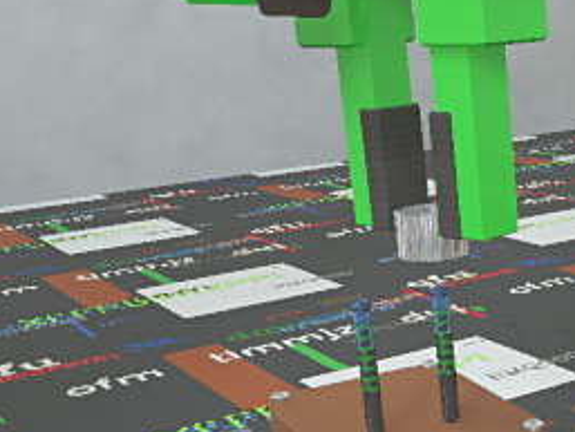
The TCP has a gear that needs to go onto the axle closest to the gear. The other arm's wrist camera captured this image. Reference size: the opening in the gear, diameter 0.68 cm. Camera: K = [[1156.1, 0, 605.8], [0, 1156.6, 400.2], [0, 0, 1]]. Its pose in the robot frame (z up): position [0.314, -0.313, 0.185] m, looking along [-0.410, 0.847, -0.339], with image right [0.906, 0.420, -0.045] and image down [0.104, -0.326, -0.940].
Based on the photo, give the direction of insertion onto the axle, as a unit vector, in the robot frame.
[0.00, 0.00, -1.00]
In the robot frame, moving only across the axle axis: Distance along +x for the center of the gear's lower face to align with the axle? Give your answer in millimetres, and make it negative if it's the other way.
+0.1
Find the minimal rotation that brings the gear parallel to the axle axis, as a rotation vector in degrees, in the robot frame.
[0, 0, 0]
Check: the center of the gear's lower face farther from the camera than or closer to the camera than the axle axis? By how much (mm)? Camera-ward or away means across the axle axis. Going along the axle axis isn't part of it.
Can't tell exactly from this view: somewhere between 6.0 mm closer and 6.0 mm farther. A closer look or another angle would help.
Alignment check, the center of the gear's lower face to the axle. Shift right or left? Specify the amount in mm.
0.4 mm right
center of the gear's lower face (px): [434, 253]
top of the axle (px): [438, 285]
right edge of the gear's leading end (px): [466, 251]
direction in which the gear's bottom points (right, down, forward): [0.05, 0.94, 0.34]
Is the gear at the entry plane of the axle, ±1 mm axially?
no
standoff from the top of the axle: 9.6 mm
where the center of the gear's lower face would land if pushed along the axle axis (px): [437, 286]
